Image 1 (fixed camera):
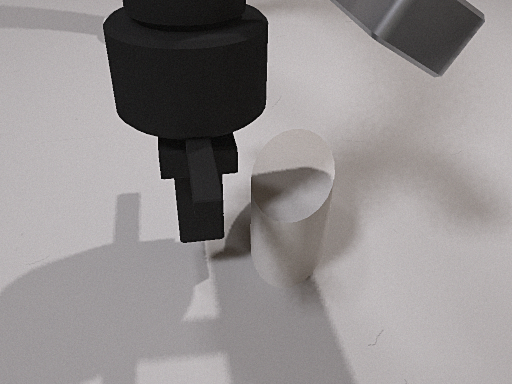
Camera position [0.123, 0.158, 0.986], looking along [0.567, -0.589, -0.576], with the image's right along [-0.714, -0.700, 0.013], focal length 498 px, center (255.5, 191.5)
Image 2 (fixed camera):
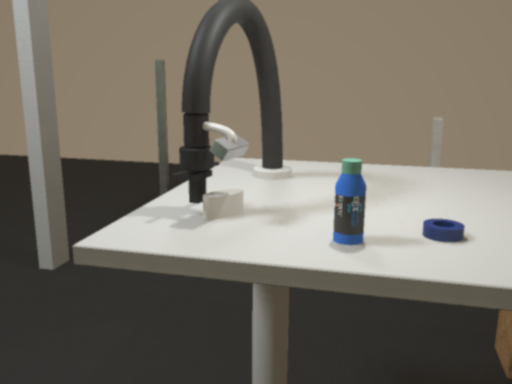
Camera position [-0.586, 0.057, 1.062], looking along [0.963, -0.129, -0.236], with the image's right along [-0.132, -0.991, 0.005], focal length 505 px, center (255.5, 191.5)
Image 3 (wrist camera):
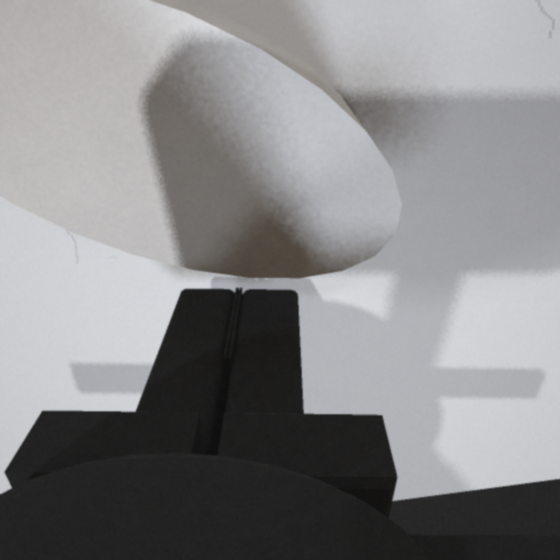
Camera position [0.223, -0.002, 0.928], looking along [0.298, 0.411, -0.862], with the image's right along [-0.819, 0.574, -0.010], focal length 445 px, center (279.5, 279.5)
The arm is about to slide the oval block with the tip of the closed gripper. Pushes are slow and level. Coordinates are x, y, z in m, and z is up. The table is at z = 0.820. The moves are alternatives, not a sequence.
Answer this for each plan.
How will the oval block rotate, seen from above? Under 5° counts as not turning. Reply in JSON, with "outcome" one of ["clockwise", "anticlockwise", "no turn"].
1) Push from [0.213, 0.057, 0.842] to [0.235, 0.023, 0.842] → {"outcome": "no turn"}
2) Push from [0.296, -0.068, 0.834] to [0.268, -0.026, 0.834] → {"outcome": "no turn"}
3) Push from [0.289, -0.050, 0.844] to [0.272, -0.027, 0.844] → {"outcome": "no turn"}
